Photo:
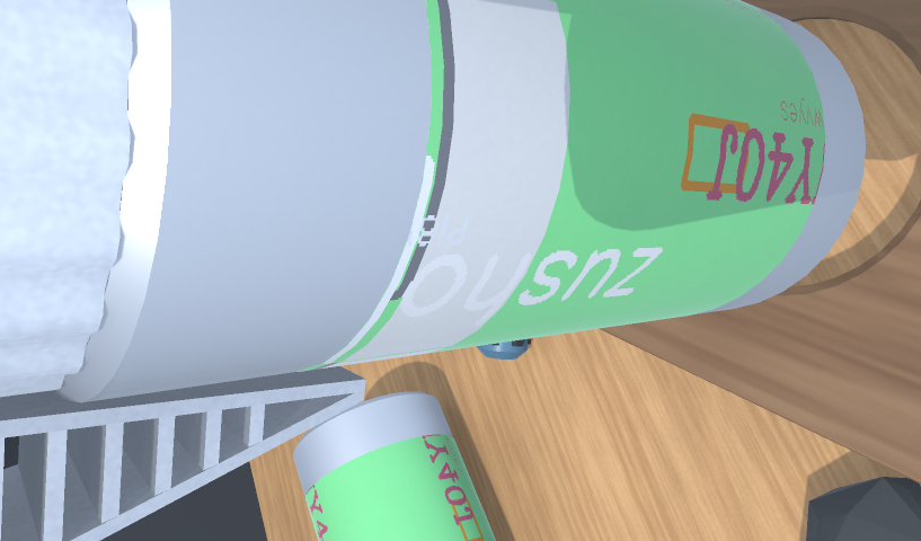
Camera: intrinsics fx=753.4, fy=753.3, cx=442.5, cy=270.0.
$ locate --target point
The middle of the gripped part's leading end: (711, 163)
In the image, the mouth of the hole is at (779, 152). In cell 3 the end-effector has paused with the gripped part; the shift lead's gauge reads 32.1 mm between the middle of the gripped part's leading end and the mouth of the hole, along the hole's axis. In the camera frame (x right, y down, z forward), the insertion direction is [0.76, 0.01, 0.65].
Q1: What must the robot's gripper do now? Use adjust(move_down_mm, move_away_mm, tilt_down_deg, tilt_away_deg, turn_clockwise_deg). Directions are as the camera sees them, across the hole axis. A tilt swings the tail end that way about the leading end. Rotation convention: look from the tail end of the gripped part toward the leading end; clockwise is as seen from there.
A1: adjust(-5.0, 3.5, -3, 1, 0)

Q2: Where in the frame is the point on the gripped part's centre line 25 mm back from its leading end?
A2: (637, 155)

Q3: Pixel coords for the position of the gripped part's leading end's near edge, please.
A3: (850, 195)

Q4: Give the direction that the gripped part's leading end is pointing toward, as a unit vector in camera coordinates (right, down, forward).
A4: [0.75, -0.04, 0.66]

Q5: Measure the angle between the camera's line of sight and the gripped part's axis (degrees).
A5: 30

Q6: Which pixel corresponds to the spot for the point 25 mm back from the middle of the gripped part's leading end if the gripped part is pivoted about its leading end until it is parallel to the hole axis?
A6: (636, 148)

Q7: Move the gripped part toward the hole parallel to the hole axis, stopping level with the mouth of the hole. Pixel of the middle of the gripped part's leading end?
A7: (787, 178)

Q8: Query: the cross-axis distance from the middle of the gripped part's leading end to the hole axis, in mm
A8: 6.2
